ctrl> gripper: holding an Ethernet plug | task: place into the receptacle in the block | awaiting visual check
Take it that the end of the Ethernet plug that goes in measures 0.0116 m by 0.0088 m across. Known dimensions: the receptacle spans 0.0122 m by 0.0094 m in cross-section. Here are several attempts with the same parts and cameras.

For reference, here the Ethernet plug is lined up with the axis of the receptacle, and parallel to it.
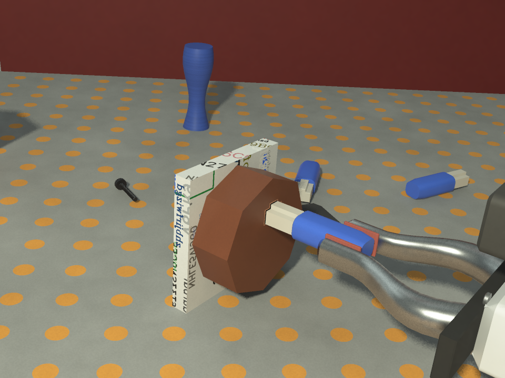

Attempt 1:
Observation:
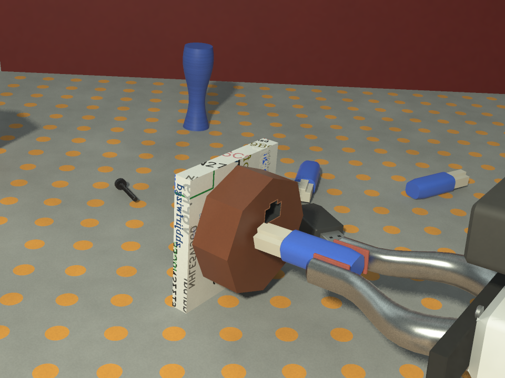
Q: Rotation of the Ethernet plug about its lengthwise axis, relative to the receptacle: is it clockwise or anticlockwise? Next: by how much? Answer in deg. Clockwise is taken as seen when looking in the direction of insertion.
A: Anticlockwise, 13°
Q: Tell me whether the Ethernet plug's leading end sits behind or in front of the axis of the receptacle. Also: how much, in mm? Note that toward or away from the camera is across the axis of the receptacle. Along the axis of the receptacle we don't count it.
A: In front, 6 mm

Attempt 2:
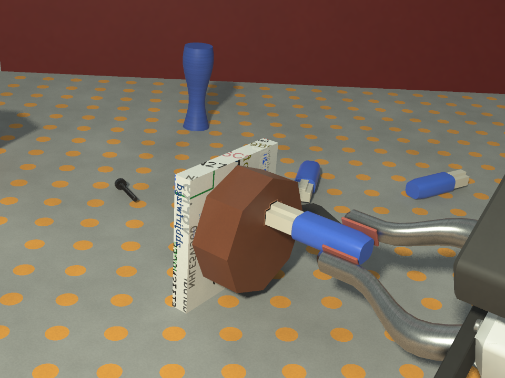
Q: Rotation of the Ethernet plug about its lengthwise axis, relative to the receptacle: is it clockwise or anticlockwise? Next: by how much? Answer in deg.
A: 0°
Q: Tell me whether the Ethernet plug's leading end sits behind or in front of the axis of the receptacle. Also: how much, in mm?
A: 0 mm

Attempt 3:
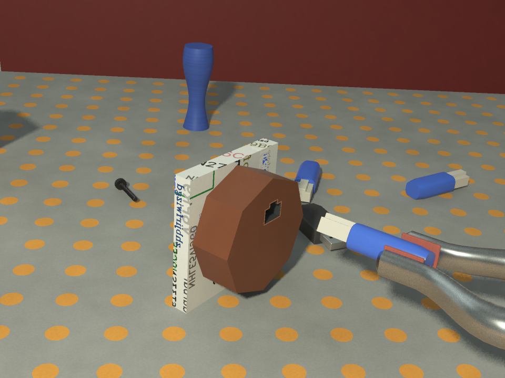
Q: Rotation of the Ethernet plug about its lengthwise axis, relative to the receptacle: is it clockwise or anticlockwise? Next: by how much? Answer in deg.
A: Clockwise, 27°

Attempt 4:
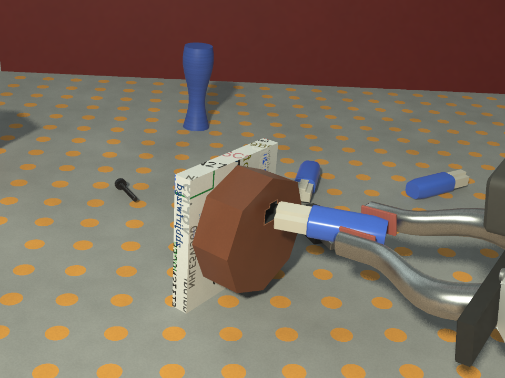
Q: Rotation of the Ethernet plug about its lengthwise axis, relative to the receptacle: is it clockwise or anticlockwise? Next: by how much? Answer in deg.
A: Anticlockwise, 15°
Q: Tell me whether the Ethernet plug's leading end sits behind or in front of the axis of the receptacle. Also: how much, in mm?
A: In front, 4 mm

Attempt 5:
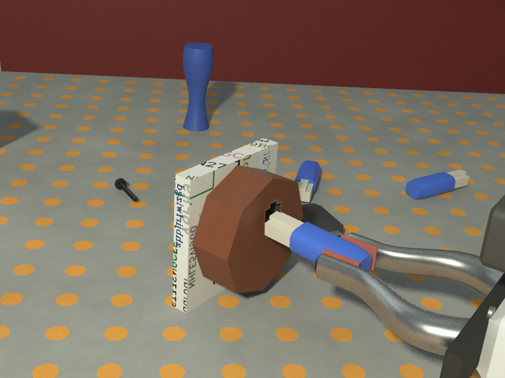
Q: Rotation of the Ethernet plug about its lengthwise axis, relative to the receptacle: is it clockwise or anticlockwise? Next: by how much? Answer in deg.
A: Anticlockwise, 7°
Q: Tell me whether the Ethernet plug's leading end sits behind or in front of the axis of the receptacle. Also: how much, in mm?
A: In front, 3 mm

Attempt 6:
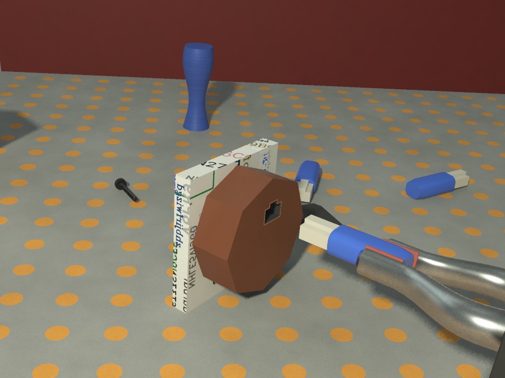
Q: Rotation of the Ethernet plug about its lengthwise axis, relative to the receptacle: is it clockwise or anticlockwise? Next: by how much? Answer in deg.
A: 0°
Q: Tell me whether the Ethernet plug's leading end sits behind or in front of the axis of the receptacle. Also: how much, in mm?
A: 0 mm

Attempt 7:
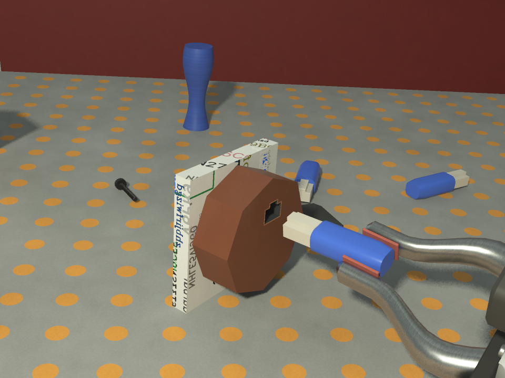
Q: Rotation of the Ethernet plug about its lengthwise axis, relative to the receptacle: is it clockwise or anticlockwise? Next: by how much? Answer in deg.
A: Anticlockwise, 11°
